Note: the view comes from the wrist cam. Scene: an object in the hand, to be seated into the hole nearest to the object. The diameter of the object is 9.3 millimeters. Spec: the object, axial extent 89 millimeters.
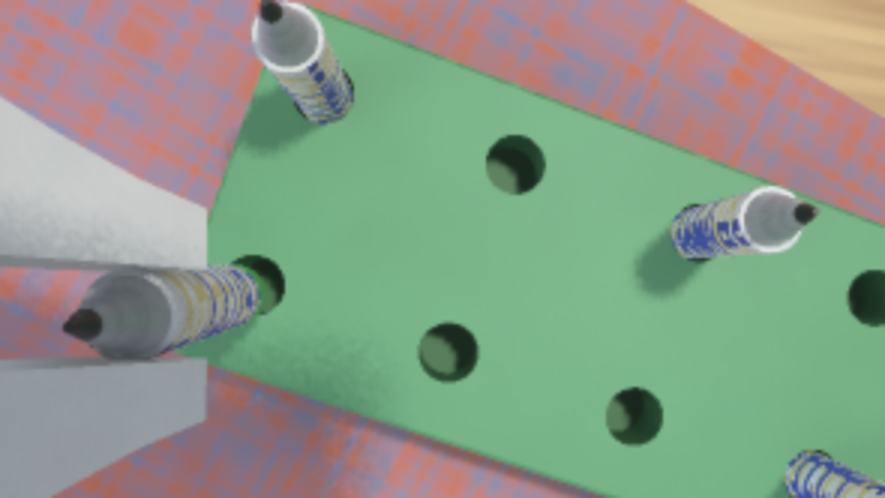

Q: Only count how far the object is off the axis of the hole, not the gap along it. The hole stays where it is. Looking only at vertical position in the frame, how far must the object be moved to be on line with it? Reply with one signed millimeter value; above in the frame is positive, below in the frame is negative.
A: +1.4 mm
